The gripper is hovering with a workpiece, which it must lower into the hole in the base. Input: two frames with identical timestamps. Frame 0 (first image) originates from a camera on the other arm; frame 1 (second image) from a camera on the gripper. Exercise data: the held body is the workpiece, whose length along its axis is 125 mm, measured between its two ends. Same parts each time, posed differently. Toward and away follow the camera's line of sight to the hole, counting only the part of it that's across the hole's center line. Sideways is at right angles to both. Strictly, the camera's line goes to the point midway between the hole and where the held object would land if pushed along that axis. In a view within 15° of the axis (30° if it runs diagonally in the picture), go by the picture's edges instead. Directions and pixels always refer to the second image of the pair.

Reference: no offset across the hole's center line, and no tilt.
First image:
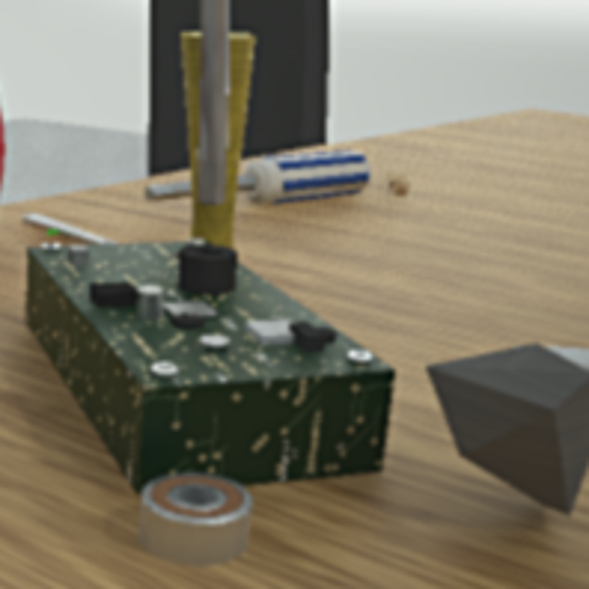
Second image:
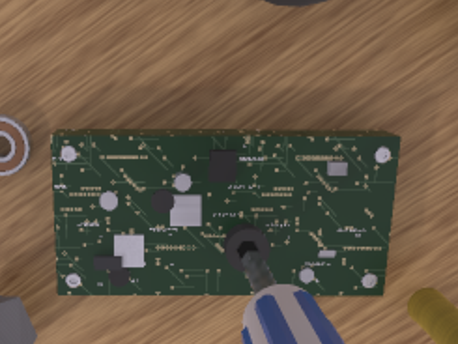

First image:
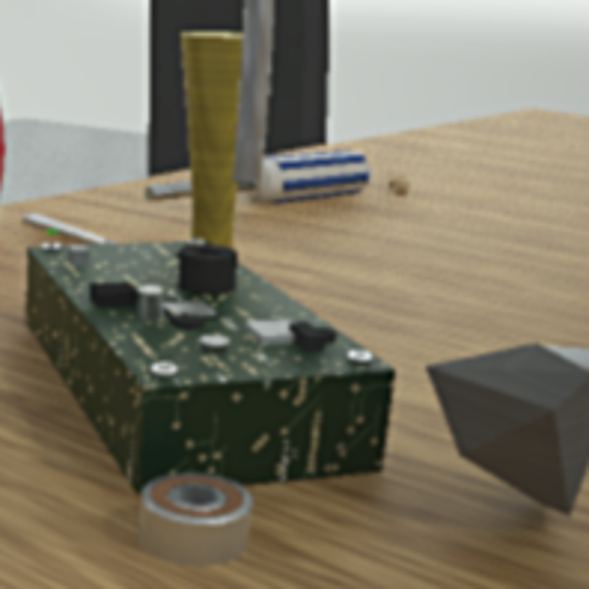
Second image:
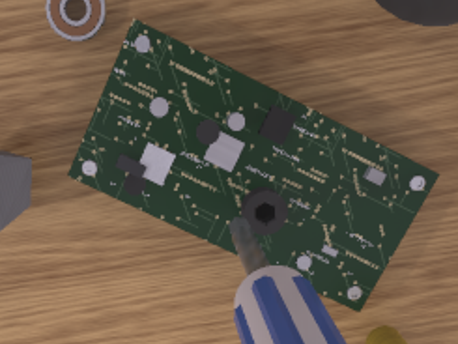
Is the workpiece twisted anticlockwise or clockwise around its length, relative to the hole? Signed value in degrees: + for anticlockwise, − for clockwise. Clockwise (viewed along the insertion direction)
17
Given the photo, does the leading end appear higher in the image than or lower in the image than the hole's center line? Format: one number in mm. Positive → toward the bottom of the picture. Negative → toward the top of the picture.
0.8
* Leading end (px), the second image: (238, 226)
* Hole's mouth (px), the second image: (265, 213)

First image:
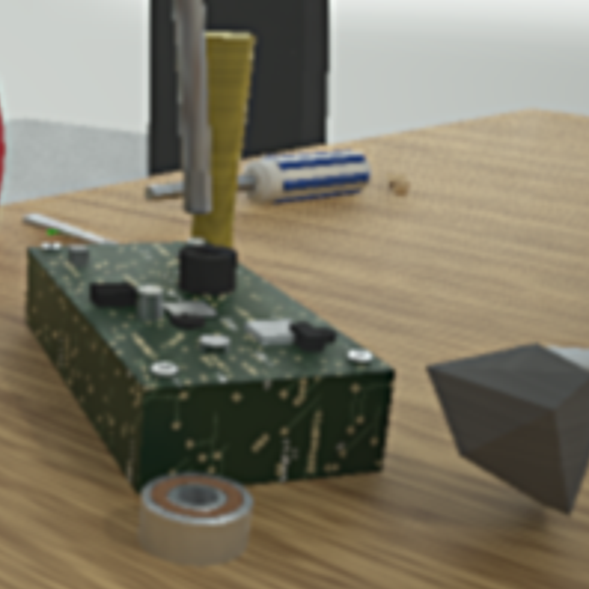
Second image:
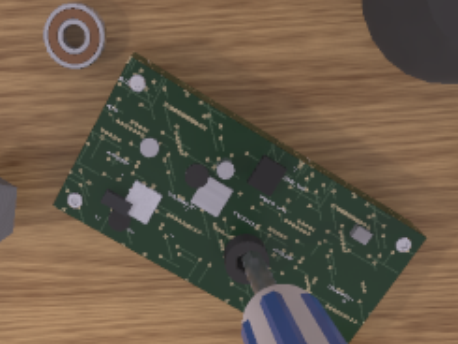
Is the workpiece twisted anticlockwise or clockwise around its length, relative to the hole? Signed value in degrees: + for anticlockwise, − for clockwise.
19
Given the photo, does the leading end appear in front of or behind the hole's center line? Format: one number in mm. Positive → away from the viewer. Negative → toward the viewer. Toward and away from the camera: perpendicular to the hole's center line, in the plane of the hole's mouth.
-3.7
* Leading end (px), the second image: (252, 259)
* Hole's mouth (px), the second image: (247, 263)

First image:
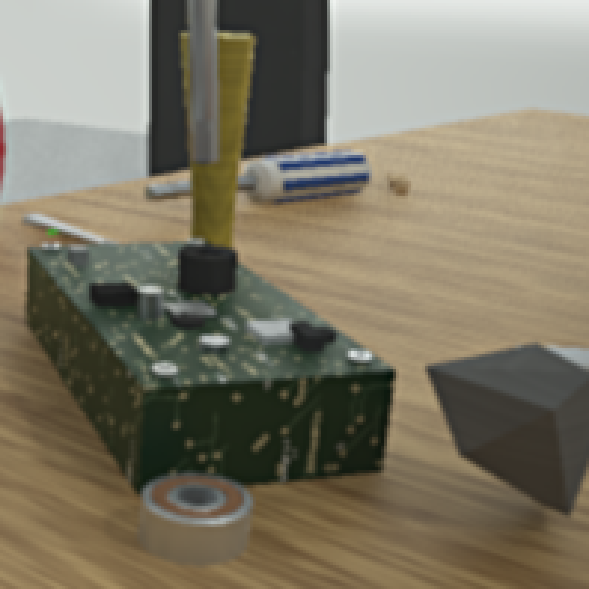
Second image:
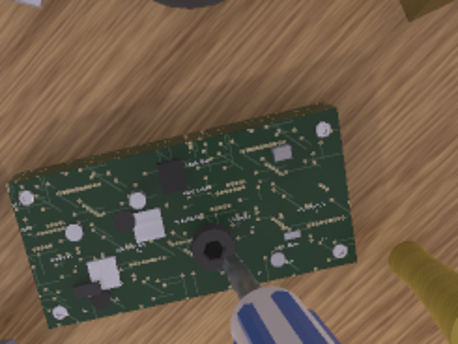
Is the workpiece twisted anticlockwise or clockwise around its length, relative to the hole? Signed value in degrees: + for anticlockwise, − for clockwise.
3
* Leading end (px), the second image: (232, 264)
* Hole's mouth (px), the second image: (213, 250)

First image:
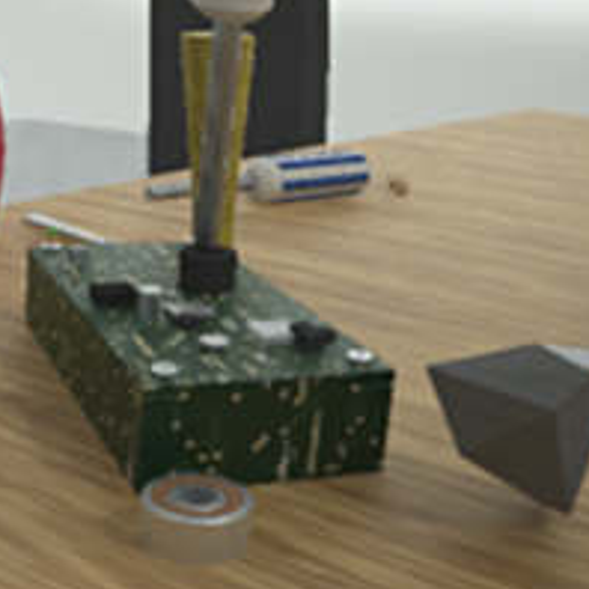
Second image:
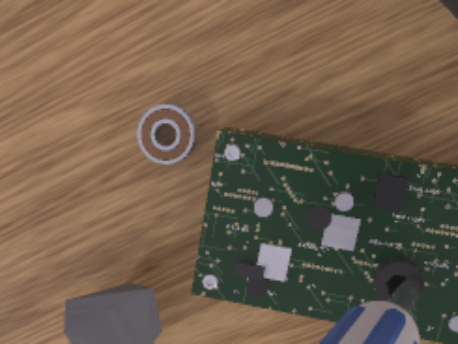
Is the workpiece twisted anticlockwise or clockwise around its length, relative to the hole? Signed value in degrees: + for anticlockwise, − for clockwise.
2
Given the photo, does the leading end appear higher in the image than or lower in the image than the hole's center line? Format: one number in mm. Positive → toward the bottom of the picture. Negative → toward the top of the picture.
0.6
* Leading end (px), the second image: (410, 288)
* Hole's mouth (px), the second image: (398, 285)
